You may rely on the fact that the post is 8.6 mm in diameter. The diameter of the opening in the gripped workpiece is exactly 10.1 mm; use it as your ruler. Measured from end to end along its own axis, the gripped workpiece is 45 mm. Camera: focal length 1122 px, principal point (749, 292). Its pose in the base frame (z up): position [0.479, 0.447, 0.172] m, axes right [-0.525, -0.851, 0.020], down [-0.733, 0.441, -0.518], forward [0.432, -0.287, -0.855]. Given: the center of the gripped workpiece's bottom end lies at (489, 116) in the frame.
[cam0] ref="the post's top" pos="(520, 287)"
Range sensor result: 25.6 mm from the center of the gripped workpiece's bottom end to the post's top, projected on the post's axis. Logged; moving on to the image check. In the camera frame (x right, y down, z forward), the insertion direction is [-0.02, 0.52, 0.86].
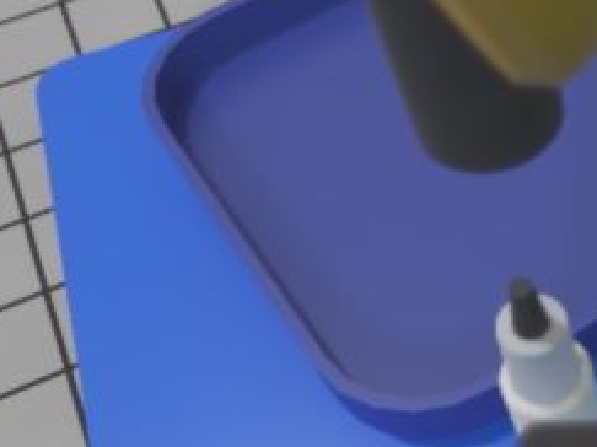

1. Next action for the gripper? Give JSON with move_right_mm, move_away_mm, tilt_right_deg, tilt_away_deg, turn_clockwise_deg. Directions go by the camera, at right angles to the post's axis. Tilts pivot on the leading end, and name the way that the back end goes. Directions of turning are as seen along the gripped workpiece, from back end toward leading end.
{"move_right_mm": -1.5, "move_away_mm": -0.9, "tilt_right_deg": 0, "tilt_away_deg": 0, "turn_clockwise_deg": 0}

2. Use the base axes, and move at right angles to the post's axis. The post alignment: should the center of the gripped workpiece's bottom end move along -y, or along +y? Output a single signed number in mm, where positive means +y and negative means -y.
2

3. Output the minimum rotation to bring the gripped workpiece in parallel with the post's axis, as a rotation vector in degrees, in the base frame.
[0, 0, 0]

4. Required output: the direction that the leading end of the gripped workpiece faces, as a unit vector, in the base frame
[0.01, 0.00, -1.00]

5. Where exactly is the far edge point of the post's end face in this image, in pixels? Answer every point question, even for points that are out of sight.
(517, 277)

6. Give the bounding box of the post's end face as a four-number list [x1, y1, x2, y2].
[507, 276, 532, 297]

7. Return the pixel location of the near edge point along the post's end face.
(523, 297)

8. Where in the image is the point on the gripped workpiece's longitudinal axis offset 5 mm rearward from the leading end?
(478, 76)

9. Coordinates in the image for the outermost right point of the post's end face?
(532, 283)

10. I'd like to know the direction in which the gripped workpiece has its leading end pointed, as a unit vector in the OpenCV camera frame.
[-0.02, 0.51, 0.86]

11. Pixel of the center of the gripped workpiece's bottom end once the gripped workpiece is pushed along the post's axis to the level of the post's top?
(532, 275)
